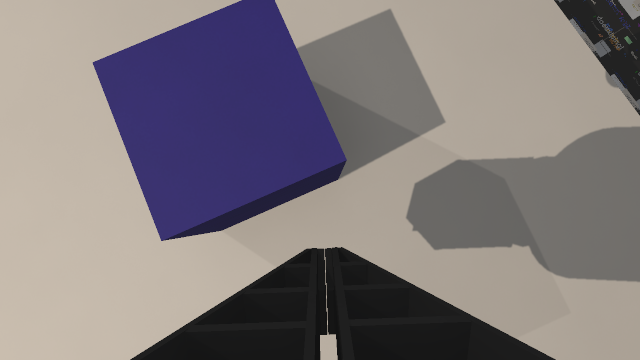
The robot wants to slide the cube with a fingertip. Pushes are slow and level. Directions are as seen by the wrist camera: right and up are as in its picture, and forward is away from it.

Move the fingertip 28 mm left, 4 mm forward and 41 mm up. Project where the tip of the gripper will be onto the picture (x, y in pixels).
[244, 147]

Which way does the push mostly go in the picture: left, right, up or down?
up

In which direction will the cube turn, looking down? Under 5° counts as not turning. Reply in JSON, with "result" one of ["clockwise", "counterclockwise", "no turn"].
{"result": "no turn"}

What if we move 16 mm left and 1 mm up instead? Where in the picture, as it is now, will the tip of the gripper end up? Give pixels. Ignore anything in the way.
[276, 265]

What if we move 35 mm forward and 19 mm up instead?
[324, 204]
